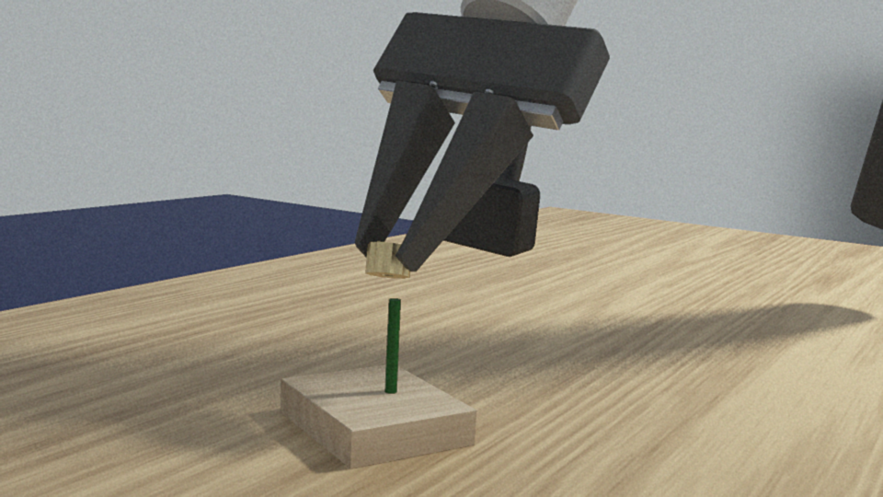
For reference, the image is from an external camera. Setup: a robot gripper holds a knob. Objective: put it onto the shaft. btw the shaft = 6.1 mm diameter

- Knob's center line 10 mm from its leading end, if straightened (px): (388, 255)

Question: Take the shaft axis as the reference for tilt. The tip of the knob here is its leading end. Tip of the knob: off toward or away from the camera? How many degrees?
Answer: Toward, 18°
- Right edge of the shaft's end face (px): (401, 299)
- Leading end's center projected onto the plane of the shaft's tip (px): (386, 297)
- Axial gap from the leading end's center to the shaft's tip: 11.0 mm
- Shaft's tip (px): (394, 299)
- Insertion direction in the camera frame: [-0.05, 0.98, 0.17]
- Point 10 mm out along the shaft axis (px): (395, 279)
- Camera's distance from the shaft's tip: 45.2 cm
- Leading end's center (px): (387, 275)
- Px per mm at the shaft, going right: 2.1
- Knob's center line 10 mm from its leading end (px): (389, 254)

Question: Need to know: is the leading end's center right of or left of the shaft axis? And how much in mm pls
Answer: Left, 4.0 mm

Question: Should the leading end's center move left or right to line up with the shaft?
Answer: Right
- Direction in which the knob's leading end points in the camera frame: [-0.09, 0.99, -0.15]
